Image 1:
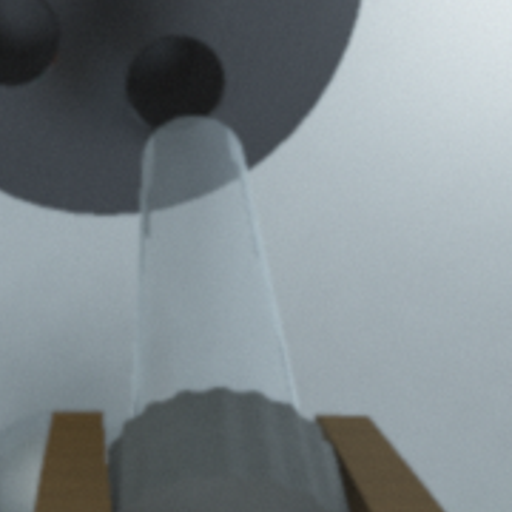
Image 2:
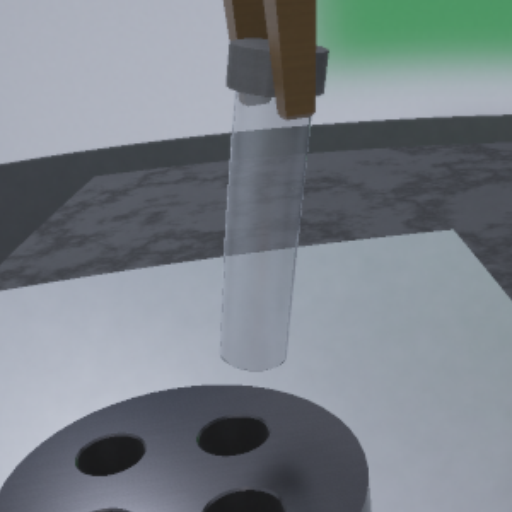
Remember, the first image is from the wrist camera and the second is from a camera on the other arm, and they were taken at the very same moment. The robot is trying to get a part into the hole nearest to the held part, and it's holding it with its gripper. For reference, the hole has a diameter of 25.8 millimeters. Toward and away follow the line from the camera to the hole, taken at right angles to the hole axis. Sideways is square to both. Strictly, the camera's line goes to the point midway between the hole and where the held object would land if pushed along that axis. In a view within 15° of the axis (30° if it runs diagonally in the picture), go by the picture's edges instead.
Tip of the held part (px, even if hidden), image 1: [192, 160]
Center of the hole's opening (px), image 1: [175, 86]
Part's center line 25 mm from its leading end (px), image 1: [196, 212]
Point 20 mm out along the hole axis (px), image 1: [186, 102]
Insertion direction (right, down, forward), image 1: [-0.02, -0.34, 0.94]
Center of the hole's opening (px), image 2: [233, 434]
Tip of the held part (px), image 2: [253, 355]
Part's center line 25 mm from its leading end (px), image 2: [257, 290]
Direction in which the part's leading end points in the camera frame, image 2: [-0.13, 0.85, 0.51]
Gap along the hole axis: 28 mm
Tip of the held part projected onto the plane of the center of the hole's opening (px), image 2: [263, 422]
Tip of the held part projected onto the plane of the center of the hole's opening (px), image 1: [176, 130]
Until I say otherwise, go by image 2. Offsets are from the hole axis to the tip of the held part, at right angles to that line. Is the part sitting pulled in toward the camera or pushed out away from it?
Pushed out away from the camera, 4 mm.
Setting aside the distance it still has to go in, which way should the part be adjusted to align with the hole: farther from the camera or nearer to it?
Nearer
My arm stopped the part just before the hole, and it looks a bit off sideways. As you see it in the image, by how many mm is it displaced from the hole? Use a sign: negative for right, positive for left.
-12 mm
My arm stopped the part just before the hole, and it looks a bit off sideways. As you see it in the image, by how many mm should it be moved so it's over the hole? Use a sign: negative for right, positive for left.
+12 mm
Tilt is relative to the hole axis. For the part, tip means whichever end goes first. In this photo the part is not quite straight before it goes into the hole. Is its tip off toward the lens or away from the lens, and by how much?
Away from the lens, 4°
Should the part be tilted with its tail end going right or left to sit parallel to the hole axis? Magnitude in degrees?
Left, 11°
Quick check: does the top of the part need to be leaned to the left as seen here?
Yes.
